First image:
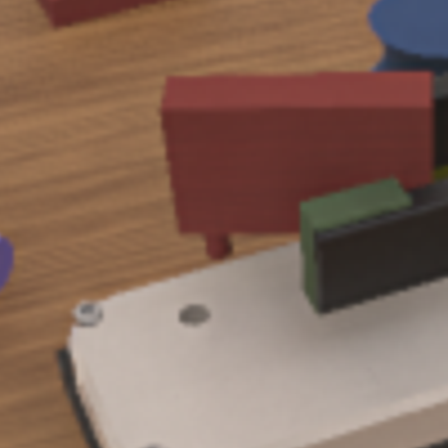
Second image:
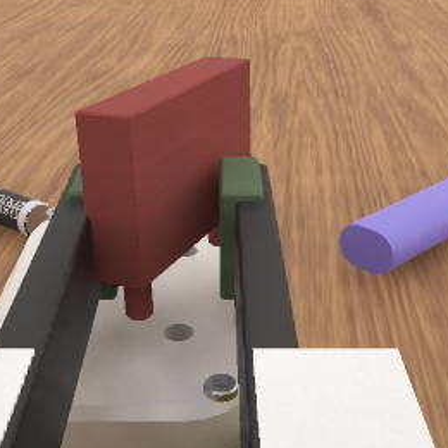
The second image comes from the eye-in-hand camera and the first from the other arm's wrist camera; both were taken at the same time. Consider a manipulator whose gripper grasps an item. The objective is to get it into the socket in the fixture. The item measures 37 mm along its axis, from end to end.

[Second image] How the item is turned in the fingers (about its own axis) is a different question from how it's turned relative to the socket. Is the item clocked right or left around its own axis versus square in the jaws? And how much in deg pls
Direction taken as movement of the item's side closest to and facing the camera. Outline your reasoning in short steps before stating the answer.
Across its bottom, its midline runs from (172, 274) to (194, 278)
Square in the fingers, that would run from (171, 276) to (195, 275)
So it's rolled about 25° left
Final answer: 25° left
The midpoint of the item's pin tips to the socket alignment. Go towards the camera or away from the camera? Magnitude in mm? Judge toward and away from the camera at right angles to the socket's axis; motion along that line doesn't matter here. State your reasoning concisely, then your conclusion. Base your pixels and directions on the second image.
The second image: bottom at (183, 276), socket at (181, 287)
The first image: bottom at (308, 252), socket at (277, 290)
Let g be the gap along the axis, d the offset away from the second image's camera, and s the offset to the right in the second image
s ≈ 0.3 mm
In the second image it looks 2.2 mm out along the axis: 0.87 g + 0.49 d = 2.2
In the first image it looks 6.1 mm across the axis (right is positive): -0.93 d - 0.37 s = 6.1
Solving: g = 6.3 mm, d = -6.7 mm
Final answer: 6.7 mm away
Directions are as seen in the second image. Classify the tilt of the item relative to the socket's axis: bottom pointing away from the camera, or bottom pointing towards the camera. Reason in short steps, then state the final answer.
If it were straight, the item would be seen about 61° from end-on
It's seen about 64° from end-on
Its top leans 64 - 61 = 3° away from the camera, so its bottom points towards the camera
Final answer: towards
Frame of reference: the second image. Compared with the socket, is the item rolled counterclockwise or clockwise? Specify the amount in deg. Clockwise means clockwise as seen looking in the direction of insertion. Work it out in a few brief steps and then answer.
Across its bottom, its midline runs from (172, 274) to (194, 278)
Matched to the socket, that would run from (171, 276) to (195, 275)
So it's rolled about 25° clockwise
Final answer: 25° clockwise
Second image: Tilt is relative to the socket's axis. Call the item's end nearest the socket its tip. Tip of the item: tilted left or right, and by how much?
Right by 2°
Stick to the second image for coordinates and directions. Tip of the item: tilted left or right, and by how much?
Right by 2°
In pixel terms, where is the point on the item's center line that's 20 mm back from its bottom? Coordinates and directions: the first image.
(302, 168)
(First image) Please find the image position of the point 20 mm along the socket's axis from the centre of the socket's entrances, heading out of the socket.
(272, 205)
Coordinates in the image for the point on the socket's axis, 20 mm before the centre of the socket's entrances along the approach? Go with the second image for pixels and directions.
(180, 195)
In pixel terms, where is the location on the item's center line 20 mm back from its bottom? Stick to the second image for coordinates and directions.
(178, 176)
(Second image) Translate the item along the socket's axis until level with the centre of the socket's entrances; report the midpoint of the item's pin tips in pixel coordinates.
(184, 304)
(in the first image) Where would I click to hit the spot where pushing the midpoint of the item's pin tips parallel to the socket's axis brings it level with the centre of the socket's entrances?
(309, 278)
